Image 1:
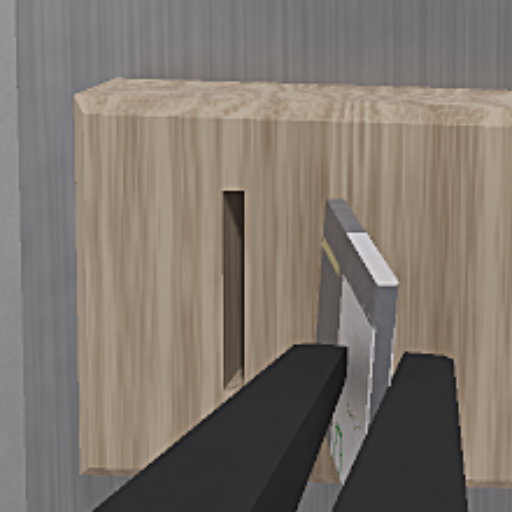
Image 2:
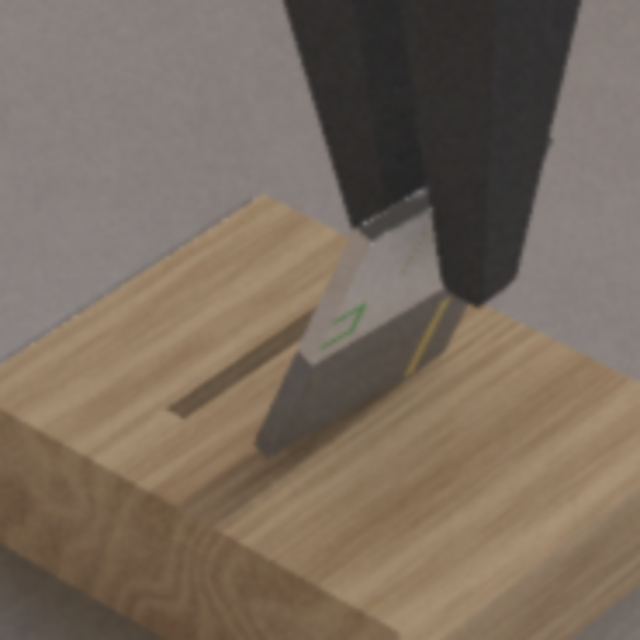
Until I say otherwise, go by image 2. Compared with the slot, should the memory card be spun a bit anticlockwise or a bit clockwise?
anticlockwise
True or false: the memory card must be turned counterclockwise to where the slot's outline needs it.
True
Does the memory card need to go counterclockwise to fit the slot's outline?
Yes
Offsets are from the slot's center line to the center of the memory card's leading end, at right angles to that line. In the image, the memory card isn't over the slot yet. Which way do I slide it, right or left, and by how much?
Left, 8.6 mm
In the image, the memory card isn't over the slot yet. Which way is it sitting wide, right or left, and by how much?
Right, 8.6 mm
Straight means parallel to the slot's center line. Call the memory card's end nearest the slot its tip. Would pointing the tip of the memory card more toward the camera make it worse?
No
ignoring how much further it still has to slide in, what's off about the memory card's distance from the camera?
it's too close
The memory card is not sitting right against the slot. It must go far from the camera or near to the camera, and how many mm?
Far from the camera, by 7.4 mm.
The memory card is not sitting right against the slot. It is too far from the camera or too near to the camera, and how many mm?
Too near to the camera, by 7.4 mm.
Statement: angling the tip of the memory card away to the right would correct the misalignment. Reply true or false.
true
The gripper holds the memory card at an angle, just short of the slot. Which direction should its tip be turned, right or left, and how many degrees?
Right, 15.9 degrees
